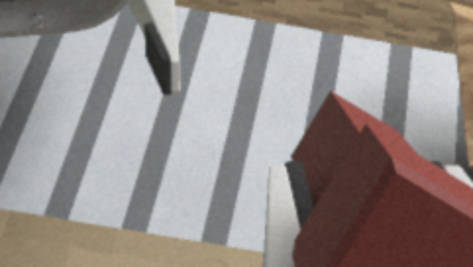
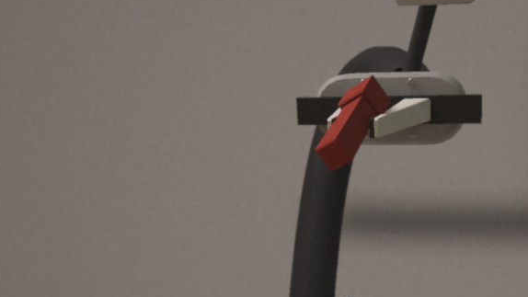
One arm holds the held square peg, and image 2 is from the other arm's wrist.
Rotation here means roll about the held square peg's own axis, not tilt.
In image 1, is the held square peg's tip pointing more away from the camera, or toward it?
Away
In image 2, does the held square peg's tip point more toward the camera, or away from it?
Toward
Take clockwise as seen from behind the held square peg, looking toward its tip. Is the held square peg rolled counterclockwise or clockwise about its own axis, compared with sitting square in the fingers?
Clockwise
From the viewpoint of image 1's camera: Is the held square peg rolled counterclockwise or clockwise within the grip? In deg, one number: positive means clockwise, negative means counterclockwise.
31
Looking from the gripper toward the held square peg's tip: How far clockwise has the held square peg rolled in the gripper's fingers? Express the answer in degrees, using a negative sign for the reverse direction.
31
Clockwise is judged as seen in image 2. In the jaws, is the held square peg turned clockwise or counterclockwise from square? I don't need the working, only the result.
Counterclockwise
